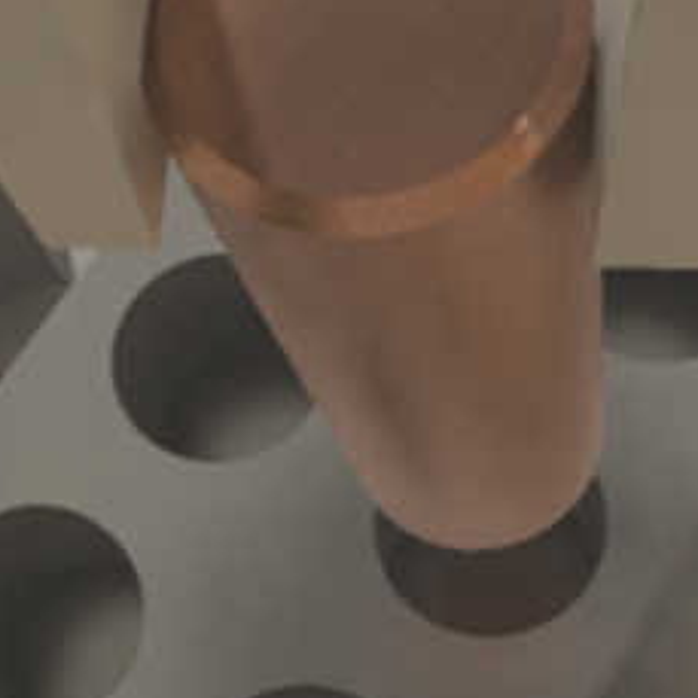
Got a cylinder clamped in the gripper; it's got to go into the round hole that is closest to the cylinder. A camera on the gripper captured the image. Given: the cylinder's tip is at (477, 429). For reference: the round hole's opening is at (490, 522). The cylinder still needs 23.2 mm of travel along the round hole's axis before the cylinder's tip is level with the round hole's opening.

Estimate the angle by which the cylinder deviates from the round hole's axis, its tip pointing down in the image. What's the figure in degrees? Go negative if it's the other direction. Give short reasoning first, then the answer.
Tip at (477, 429)
50 mm back along its center line: (406, 178)
If it were straight, that would be at (447, 156)
The difference has a component of 20.2 px down in the image
At about 16.9 px/mm, that's 20.2 / 16.9 = 1.2 mm
Its top leans asin(1.2 / 50) = 1° that way, so its tip points up in the image
=> -1
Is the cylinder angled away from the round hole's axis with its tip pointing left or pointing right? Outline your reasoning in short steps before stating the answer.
Tip at (477, 429)
50 mm back along its center line: (406, 178)
If it were straight, that would be at (447, 156)
The difference has a component of 40.9 px left
At about 18.75 px/mm, that's 40.9 / 18.75 = 2.2 mm
Its top leans asin(2.2 / 50) = 3° that way, so its tip points right
=> Right
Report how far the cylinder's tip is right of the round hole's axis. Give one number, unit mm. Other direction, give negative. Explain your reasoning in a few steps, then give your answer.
Tip at (477, 429), round hole at (490, 522)
Gap along the axis ≈ 23.2 mm
Pushed straight in, it lands at (485, 500)
Its miss has a component of 4.9 px left
Scale that way ≈ 10.67 px/mm
Offset = 4.9 / 10.67 = 0.5 mm
=> -0.5
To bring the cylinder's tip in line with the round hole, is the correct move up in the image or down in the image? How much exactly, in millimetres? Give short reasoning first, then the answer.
Tip at (477, 429), round hole at (490, 522)
Gap along the axis ≈ 23.2 mm
Pushed straight in, it lands at (485, 500)
Its miss has a component of 22.4 px up in the image
Scale that way ≈ 10.26 px/mm
Offset = 22.4 / 10.26 = 2.2 mm
=> Down, 2.2 mm
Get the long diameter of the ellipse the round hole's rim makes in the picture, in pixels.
235 px
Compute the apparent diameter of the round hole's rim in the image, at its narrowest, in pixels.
225 px
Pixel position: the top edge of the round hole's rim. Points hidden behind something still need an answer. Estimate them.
(489, 411)
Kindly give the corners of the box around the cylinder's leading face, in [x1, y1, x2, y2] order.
[367, 324, 588, 537]
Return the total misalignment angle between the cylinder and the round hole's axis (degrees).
3 degrees
